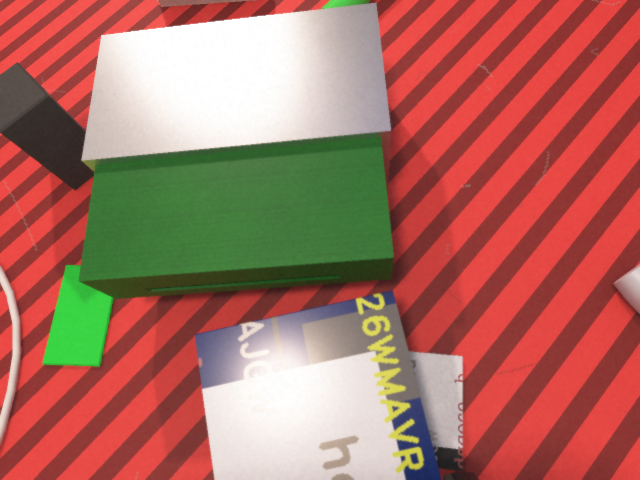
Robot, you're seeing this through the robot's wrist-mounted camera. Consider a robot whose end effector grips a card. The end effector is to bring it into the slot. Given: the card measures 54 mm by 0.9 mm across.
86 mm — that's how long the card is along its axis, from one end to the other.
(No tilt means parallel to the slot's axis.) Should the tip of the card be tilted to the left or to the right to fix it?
The tip should be tilted to the right.
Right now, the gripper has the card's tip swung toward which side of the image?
Left
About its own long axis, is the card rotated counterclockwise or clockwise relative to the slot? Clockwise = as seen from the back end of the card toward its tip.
Clockwise
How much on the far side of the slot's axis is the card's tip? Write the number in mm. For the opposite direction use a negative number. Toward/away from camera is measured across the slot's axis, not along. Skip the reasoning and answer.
-9.7
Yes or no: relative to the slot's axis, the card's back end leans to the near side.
No
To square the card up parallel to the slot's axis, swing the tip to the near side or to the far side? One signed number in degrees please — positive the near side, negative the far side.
-4.6
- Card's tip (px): (293, 312)
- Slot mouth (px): (242, 283)
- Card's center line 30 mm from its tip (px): (317, 430)
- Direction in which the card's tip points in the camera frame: [-0.21, -0.94, 0.27]
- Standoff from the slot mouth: 10.9 mm
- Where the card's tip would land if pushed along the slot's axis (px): (292, 273)
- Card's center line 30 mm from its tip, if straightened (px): (296, 434)
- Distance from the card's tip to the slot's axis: 17.2 mm
